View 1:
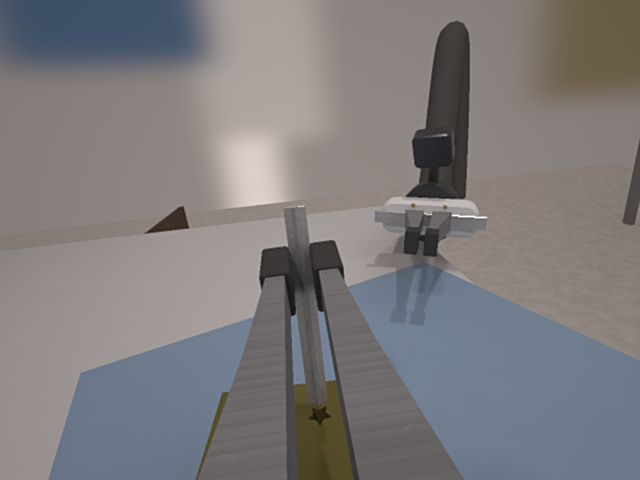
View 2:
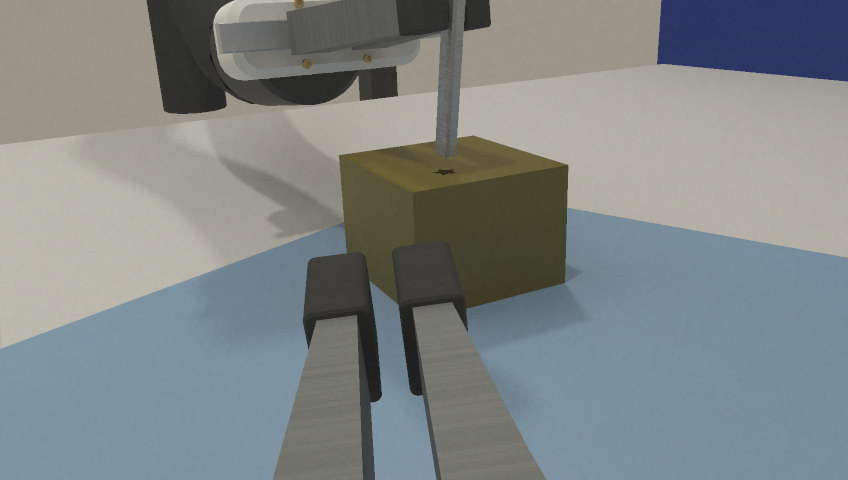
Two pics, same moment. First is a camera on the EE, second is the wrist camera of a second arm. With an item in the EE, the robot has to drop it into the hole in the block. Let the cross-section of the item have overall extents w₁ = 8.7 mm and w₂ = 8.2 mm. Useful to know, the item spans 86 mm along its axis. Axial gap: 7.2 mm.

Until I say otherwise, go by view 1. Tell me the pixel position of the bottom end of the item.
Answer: (317, 400)
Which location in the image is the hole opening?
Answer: (319, 414)
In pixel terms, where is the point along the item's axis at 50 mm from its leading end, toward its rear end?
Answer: (304, 292)
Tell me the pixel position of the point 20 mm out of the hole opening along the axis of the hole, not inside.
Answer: (314, 378)
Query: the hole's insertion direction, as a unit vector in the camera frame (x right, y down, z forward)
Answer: [0.10, 0.94, 0.33]
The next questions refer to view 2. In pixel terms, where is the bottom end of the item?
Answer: (445, 155)
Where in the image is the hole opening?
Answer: (445, 171)
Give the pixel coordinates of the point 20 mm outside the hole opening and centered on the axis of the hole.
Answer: (443, 124)
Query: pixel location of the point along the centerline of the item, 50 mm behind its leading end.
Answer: (452, 31)
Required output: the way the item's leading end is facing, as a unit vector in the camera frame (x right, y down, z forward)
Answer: [-0.04, 0.89, 0.46]
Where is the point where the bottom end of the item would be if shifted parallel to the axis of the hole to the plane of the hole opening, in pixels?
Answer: (446, 172)
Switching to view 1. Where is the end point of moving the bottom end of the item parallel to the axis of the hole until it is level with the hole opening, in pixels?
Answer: (319, 413)
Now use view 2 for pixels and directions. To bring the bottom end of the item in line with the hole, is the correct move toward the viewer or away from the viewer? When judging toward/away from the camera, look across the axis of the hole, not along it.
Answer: away
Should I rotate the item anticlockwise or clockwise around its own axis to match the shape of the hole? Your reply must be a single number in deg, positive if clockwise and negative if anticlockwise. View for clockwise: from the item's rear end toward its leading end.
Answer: 3
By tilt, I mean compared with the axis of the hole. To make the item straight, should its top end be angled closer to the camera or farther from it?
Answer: It should be angled farther from the camera.
